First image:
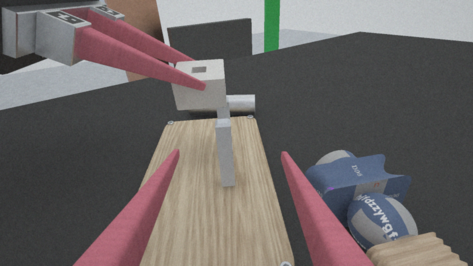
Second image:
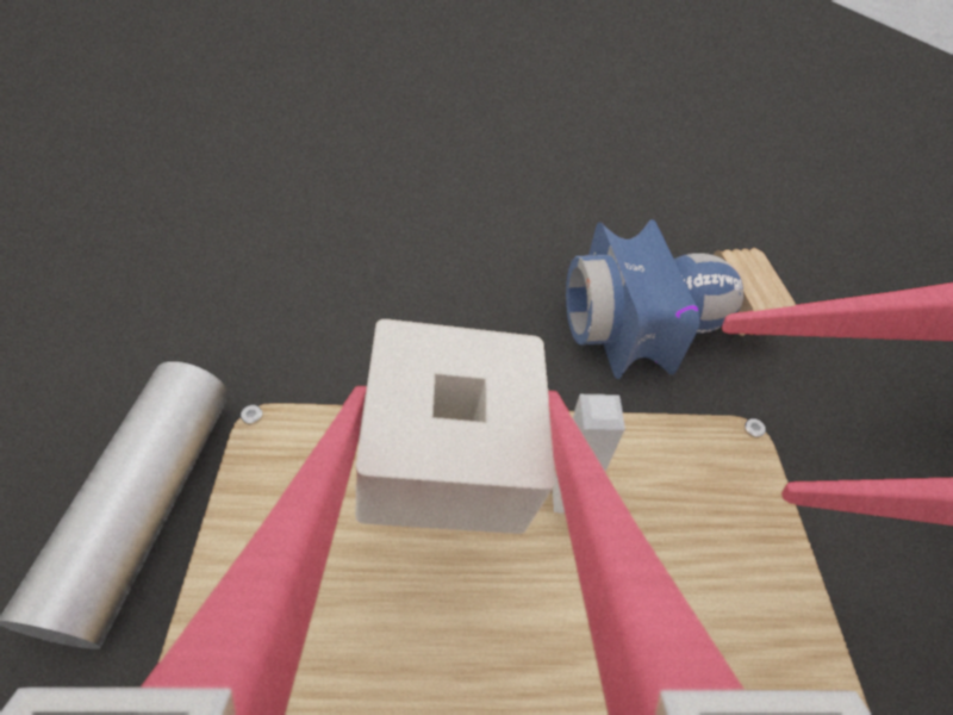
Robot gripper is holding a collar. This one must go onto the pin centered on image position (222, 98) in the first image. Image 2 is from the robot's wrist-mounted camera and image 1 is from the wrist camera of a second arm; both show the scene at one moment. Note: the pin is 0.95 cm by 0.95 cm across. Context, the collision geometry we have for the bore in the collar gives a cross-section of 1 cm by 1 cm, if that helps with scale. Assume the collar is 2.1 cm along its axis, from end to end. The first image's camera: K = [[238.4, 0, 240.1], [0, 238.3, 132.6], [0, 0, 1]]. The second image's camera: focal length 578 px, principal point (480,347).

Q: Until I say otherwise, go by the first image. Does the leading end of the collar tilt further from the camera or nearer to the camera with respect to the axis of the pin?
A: further
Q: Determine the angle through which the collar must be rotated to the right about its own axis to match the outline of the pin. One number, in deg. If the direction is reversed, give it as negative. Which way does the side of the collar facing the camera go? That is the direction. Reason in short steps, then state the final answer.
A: Across its leading end, its midline runs from (179,98) to (226,94)
Matched to the pin, that would run from (179,98) to (226,95)
So it's rolled about 0°
=> 0
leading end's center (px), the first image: (203,96)
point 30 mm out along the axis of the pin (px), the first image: (218,57)
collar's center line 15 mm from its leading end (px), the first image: (200,77)
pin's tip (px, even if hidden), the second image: (446,403)
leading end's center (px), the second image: (445,451)
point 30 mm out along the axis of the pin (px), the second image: (446,317)
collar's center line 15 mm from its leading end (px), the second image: (455,414)
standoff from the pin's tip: 2.5 mm
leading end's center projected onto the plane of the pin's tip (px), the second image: (445,457)
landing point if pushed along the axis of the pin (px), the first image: (203,99)
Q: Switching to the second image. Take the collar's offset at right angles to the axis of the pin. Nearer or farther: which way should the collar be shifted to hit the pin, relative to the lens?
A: Farther
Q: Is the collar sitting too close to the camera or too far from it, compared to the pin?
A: Too close
